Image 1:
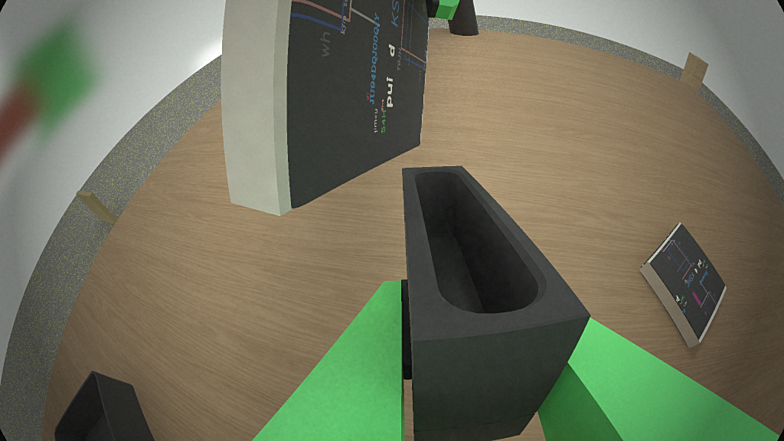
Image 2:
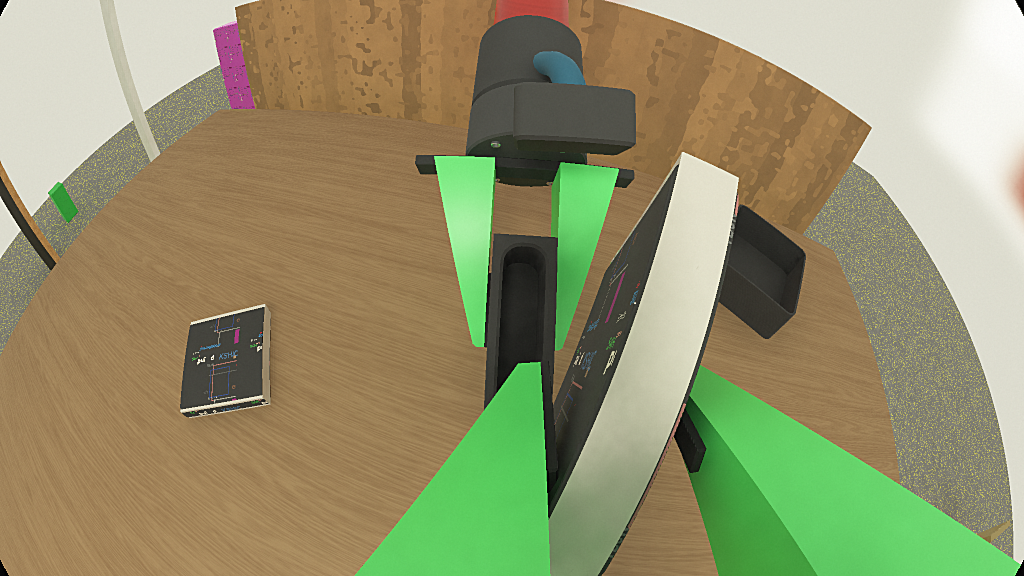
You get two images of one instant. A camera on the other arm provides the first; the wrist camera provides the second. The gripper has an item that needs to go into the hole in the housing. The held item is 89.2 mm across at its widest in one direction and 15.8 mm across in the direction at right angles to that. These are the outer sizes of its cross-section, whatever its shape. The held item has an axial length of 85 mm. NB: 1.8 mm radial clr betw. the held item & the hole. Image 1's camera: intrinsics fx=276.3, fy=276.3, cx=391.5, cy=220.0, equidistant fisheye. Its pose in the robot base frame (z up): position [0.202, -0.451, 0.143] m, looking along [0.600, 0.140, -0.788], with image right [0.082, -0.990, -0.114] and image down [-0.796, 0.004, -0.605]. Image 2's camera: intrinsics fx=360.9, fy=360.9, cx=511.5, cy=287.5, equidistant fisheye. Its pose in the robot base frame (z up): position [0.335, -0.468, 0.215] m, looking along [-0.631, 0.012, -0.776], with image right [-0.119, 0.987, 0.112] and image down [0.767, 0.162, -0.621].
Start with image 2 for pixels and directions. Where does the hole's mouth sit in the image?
[521, 349]
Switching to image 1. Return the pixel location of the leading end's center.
[362, 159]
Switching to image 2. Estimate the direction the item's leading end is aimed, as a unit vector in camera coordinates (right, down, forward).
[0.08, 0.20, 0.98]
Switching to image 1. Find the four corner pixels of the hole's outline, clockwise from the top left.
[412, 169], [454, 168], [554, 298], [444, 312]
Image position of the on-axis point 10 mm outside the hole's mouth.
[453, 172]
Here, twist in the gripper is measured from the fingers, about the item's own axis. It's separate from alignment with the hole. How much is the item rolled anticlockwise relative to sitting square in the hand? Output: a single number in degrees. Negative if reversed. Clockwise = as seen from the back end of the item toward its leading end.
-26
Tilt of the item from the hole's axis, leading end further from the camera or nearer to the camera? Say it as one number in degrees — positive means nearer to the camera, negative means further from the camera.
-1
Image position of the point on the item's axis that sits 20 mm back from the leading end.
[364, 94]
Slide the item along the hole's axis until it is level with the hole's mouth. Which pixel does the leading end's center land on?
[366, 201]
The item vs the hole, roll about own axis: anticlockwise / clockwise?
Clockwise
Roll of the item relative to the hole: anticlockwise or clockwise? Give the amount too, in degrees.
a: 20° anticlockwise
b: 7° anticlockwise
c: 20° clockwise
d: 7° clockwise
c
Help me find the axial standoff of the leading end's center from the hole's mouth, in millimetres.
13.8
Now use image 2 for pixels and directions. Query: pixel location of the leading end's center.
[589, 366]
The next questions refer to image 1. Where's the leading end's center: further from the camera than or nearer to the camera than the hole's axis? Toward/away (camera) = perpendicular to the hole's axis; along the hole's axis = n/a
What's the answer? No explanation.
Further
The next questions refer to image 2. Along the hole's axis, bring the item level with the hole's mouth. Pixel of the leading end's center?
[581, 365]
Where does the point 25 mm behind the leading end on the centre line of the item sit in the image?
[599, 367]
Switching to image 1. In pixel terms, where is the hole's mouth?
[452, 204]
